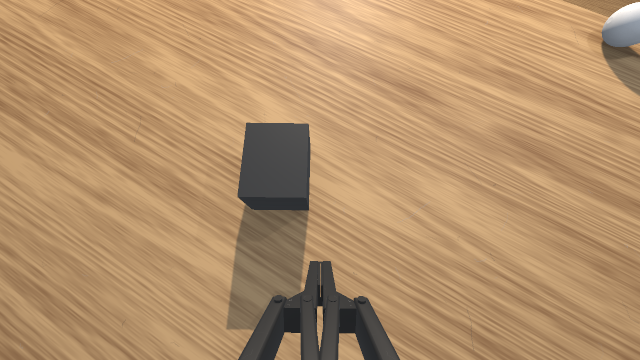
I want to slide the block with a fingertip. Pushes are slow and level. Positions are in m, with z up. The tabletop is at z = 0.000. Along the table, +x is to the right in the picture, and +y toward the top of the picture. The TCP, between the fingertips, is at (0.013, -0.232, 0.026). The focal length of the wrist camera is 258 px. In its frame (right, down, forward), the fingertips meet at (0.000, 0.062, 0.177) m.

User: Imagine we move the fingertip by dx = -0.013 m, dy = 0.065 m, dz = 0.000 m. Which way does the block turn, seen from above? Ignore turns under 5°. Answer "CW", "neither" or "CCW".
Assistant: CCW

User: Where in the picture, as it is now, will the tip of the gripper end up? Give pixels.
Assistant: (303, 180)

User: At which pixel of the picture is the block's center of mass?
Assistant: (279, 168)

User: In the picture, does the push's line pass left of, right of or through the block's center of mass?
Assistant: Right of it

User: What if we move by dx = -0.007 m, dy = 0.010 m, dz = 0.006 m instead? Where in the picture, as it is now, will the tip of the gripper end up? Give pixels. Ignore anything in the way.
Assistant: (309, 255)

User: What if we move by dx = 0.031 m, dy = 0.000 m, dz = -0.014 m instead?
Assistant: (362, 270)

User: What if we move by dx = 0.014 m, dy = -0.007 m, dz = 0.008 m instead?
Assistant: (341, 282)

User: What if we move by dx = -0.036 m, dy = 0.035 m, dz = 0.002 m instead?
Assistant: (270, 220)

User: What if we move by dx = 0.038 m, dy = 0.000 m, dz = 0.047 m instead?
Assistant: (393, 272)
